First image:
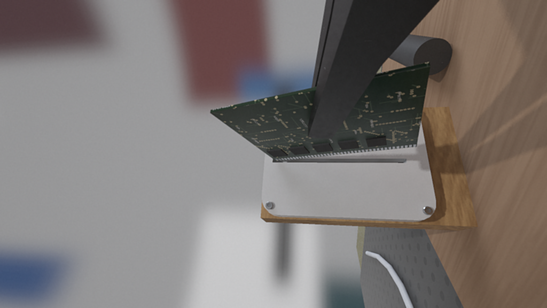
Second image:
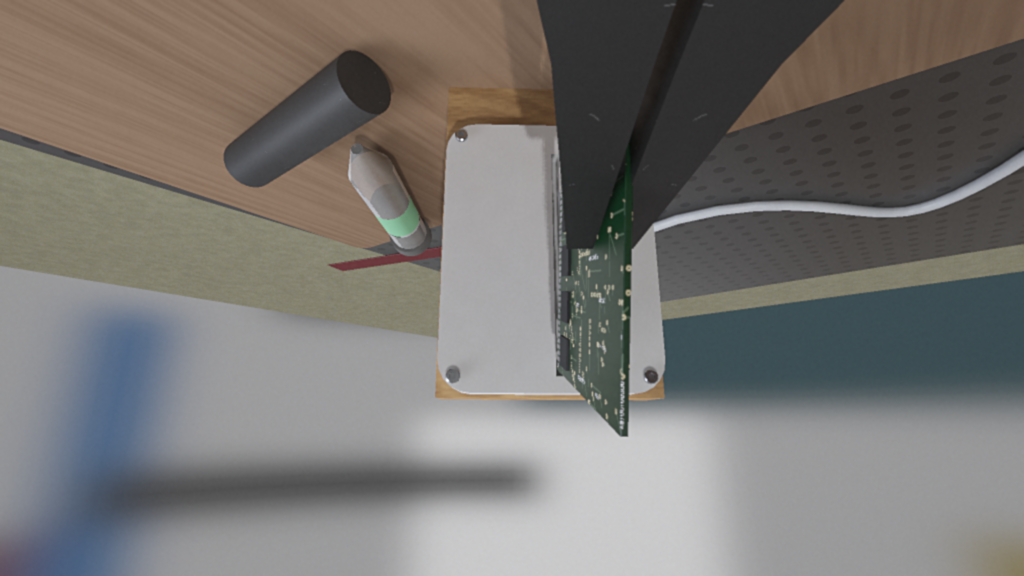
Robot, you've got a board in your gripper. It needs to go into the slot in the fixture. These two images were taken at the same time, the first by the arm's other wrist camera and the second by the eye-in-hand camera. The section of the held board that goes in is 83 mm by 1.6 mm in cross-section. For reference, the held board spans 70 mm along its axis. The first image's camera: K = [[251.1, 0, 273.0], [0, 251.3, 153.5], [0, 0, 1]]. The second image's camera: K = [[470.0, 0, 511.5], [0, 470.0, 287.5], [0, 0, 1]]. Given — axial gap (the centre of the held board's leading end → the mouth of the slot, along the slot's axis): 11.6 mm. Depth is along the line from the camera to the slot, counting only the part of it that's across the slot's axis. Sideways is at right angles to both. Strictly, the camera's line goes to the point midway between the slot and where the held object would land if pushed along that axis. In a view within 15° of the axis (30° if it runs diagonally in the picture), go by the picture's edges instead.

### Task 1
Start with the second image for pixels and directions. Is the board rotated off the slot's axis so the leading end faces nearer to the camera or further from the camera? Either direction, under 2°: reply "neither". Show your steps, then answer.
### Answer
Leading end at [561, 246]
50 mm back along its center line: [600, 229]
If it were straight, that would be at [589, 171]
The difference has a component of 47.0 px nearer to the camera
At about 3.89 px/mm, that's 47.0 / 3.89 = 12.1 mm
Its tail end leans asin(12.1 / 50) = 14° that way, so its leading end points further from the camera
Final answer: further
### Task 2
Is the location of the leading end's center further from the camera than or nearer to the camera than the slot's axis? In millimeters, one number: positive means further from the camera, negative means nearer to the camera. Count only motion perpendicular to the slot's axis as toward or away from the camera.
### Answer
0.1
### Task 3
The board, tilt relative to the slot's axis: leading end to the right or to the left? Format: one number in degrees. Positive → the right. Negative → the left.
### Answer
-8
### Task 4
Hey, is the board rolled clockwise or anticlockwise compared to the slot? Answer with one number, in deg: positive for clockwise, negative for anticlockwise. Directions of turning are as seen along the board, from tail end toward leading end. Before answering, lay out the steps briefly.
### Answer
Across its leading end, its midline runs from [559, 363] to [563, 128]
Matched to the slot, that would run from [559, 363] to [563, 128]
So it's rolled about 0°
Final answer: 0
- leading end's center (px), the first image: [338, 153]
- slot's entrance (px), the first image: [336, 160]
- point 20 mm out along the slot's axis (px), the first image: [339, 147]
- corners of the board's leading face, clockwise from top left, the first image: [278, 158], [412, 144], [412, 147], [278, 160]
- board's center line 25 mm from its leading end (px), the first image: [328, 137]
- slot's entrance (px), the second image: [557, 257]
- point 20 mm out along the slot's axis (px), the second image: [565, 237]
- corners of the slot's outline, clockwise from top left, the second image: [551, 155], [558, 155], [564, 374], [556, 374]
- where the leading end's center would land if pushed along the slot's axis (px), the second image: [557, 257]
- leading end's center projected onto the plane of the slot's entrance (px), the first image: [336, 160]
